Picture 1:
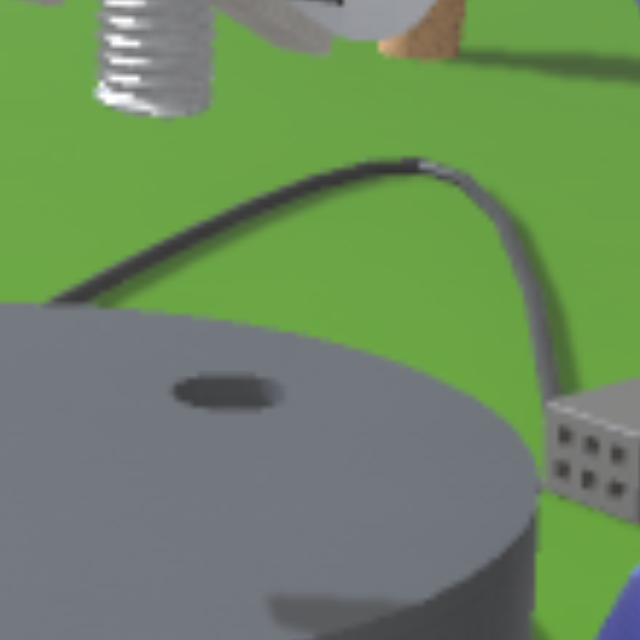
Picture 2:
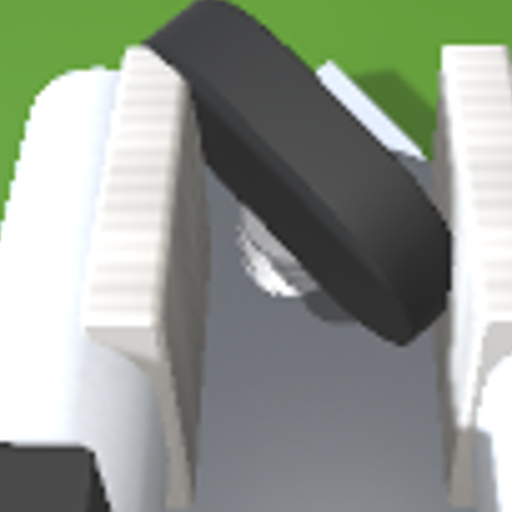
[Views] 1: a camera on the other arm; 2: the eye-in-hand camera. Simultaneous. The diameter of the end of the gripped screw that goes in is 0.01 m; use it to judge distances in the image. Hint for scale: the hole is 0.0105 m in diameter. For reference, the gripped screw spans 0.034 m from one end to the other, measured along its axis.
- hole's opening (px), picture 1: x=230, y=392
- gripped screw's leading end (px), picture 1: x=154, y=100
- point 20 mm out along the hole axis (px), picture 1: x=229, y=168
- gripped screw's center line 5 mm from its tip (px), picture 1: x=155, y=41
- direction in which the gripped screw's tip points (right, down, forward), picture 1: [-0.13, 0.86, 0.50]
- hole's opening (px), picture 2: x=342, y=282
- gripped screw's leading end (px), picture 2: x=290, y=247
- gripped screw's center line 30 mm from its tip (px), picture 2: x=302, y=141
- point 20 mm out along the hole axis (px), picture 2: x=339, y=224
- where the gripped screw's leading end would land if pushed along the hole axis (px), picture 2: x=303, y=318
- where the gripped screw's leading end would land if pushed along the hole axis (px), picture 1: x=158, y=396
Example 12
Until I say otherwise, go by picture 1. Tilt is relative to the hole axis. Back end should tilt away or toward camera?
away
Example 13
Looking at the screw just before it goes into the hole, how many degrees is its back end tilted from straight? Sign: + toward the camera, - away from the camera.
+6°
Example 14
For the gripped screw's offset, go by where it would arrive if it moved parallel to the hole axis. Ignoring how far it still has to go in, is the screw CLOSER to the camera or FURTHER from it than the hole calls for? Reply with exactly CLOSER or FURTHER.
CLOSER
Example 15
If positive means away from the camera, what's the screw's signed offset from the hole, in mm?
-1.4 mm
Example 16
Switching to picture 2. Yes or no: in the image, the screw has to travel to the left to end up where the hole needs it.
No
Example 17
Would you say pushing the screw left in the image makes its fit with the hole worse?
Yes
